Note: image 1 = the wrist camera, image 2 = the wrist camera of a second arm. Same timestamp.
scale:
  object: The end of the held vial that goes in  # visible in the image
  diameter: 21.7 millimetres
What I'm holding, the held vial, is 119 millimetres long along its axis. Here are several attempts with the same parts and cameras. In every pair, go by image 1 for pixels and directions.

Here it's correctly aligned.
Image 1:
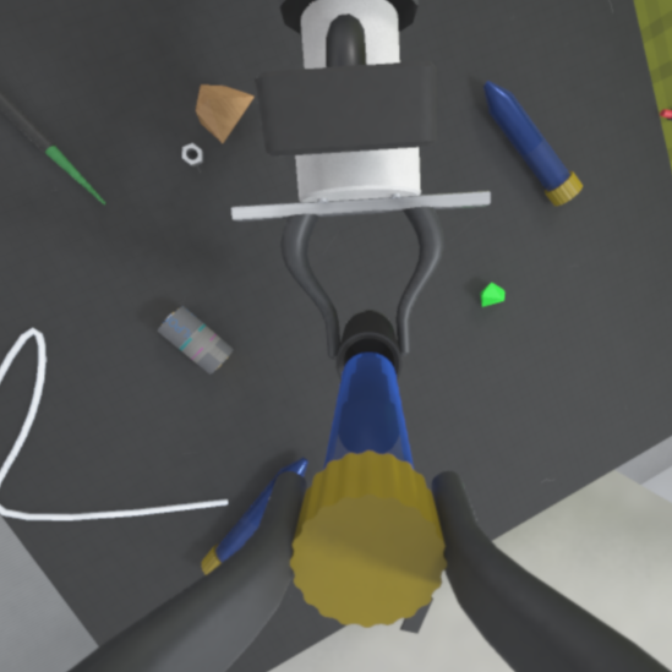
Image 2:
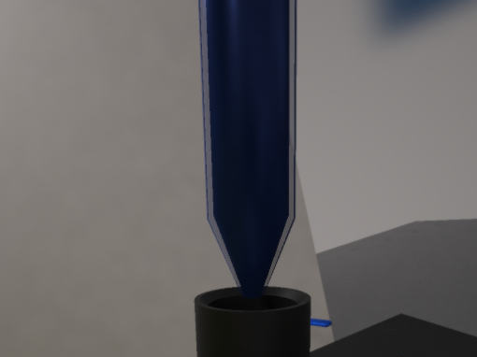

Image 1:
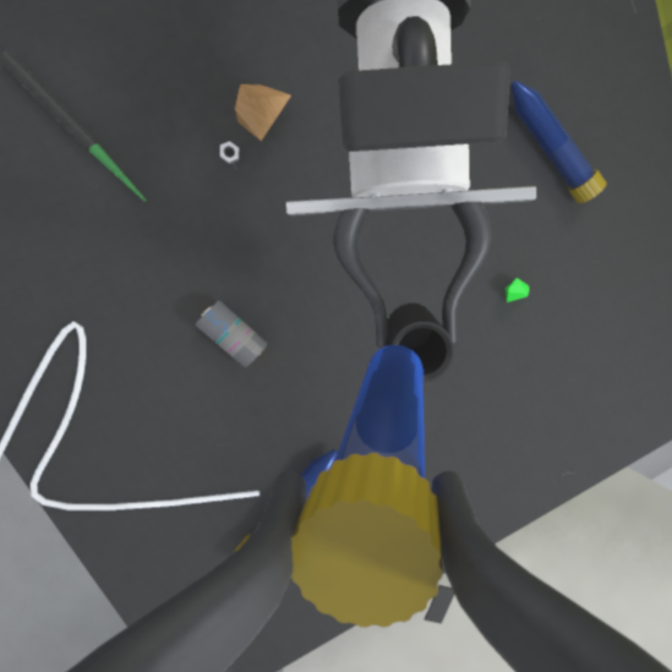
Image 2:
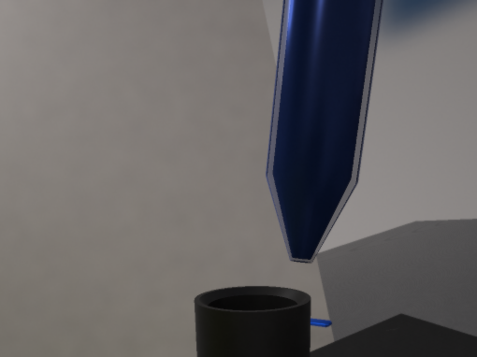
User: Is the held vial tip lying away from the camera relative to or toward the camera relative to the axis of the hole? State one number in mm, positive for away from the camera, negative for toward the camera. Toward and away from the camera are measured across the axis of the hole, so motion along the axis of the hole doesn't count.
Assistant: -5.1
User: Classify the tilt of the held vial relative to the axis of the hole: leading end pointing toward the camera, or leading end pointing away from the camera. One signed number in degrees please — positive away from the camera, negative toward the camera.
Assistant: 0
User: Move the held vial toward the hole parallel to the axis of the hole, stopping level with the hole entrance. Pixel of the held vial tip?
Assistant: [396, 350]

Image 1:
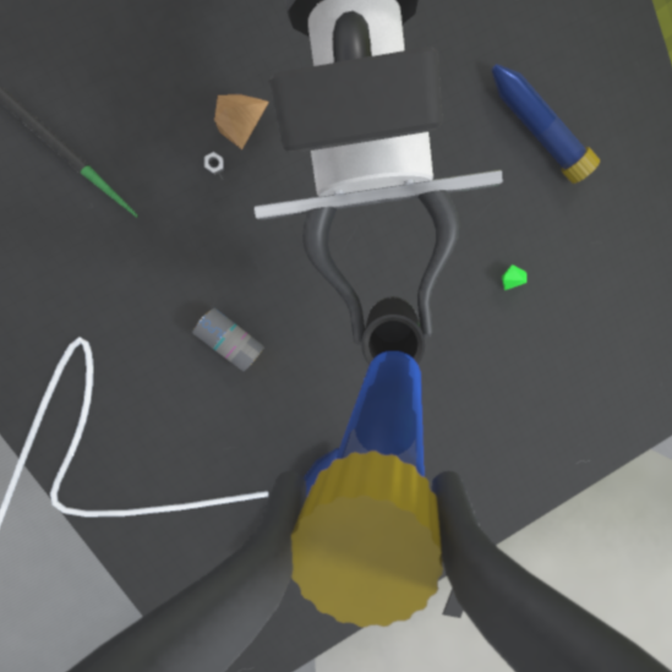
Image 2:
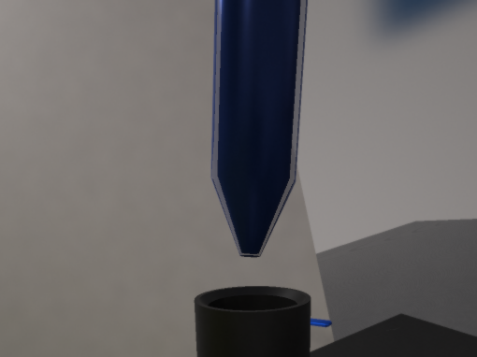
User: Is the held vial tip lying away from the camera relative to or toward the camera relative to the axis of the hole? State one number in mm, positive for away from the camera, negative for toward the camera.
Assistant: 5.2
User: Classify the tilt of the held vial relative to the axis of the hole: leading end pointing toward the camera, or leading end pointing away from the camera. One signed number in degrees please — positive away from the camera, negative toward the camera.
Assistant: 0
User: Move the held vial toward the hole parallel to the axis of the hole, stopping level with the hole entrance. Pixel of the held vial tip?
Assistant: [395, 356]
